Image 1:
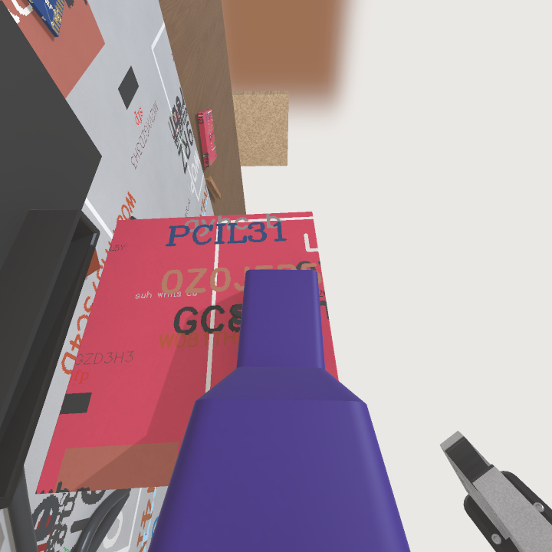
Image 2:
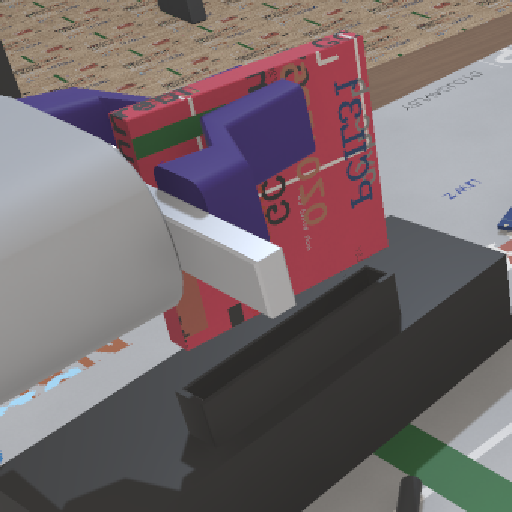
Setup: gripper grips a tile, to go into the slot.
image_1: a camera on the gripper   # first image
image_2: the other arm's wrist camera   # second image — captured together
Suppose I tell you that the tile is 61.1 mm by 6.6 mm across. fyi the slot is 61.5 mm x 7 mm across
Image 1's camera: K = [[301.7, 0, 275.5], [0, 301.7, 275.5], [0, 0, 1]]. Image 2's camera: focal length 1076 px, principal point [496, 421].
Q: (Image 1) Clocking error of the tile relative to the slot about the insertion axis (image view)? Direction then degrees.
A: CW 4 deg

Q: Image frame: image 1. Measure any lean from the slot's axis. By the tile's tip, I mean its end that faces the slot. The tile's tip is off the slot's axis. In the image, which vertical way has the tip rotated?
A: Down

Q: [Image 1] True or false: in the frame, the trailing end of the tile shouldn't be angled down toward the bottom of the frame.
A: False

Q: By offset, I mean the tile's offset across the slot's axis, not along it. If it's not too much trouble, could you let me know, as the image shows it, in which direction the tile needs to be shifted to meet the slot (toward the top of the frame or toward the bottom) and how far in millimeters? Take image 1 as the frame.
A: Toward the bottom of the frame, 1.2 mm

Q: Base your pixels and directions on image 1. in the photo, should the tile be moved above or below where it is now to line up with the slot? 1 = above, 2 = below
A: 2

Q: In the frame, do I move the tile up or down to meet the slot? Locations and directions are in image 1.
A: down
